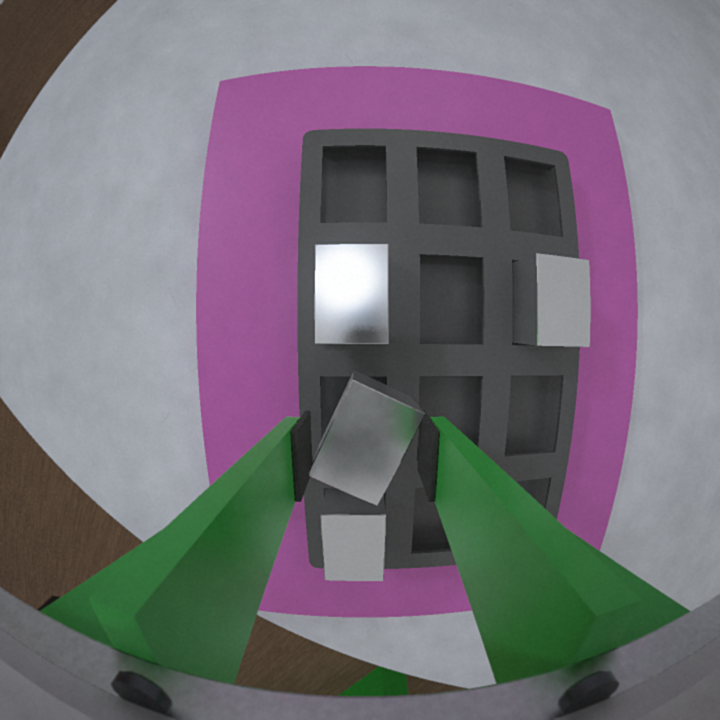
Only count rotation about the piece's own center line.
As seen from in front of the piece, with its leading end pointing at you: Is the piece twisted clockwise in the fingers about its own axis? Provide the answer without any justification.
no
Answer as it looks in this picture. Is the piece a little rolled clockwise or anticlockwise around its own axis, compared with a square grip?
clockwise
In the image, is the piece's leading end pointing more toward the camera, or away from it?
away
